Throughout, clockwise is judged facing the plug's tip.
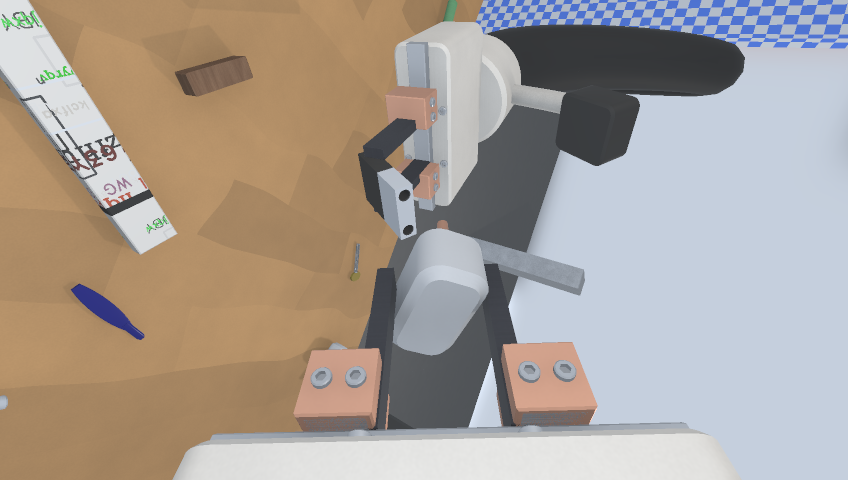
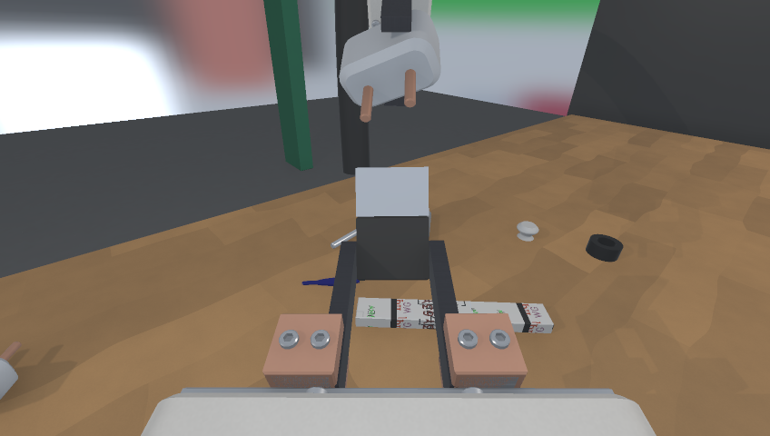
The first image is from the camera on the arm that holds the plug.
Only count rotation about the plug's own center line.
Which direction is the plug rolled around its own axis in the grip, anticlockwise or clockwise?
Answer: anticlockwise
